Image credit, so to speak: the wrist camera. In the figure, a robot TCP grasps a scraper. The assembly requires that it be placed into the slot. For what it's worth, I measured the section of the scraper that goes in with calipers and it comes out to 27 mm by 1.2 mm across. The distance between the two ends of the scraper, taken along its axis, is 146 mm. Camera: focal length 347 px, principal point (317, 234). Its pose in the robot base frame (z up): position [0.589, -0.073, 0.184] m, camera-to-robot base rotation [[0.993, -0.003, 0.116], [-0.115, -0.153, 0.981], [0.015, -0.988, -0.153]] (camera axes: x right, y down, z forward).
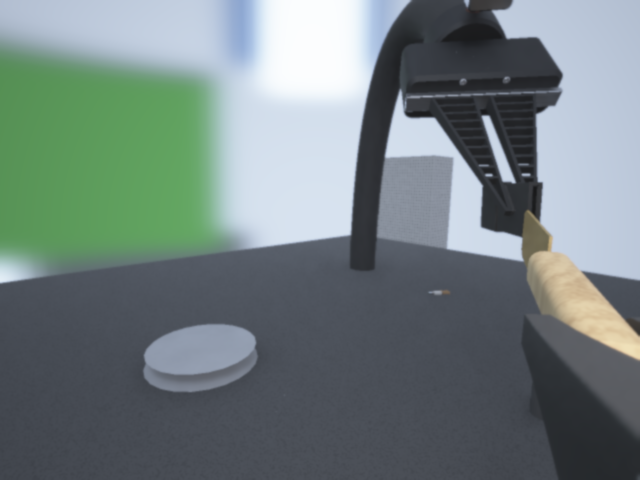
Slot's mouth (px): (534, 210)
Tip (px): (523, 231)
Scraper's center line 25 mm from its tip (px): (530, 241)
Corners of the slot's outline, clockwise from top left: (533, 186), (538, 186), (534, 234), (530, 234)
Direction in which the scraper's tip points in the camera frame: [0.40, -0.22, 0.89]
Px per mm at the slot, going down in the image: 1.7
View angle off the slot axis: 25°
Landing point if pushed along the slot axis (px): (521, 230)
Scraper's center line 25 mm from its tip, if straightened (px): (546, 237)
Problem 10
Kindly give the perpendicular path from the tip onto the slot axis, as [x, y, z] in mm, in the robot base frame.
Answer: [5.8, -1.1, 11.8]
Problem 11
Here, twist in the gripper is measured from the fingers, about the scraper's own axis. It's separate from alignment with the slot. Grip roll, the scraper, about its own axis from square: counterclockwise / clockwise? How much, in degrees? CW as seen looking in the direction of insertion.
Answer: 1° counterclockwise
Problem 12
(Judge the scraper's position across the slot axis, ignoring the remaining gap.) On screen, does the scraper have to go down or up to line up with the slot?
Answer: Up
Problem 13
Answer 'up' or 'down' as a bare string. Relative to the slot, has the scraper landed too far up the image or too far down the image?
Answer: down
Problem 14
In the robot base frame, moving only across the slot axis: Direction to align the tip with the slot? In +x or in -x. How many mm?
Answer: 5.8 mm +x
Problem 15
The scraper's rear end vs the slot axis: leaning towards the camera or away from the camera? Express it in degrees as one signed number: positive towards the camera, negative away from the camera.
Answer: 15
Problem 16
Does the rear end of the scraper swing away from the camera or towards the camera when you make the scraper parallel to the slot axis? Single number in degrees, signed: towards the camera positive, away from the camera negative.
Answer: -15
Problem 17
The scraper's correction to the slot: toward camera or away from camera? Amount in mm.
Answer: Away from camera, 3.9 mm.
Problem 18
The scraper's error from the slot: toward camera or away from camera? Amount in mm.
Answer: Toward camera, 3.9 mm.
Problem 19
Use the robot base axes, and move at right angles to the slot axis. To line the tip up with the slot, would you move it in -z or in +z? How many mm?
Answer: 11.8 mm +z
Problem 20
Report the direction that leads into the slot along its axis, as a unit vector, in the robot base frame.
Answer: [0.23, 0.97, -0.02]
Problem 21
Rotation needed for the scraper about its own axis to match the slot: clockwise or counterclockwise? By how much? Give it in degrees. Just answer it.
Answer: 0°
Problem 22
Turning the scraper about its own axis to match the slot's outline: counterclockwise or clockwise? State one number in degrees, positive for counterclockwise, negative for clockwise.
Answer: 0
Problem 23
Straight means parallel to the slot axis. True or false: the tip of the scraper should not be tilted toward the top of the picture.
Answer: True
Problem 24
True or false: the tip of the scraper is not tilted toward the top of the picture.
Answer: False
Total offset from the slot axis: 13.2 mm
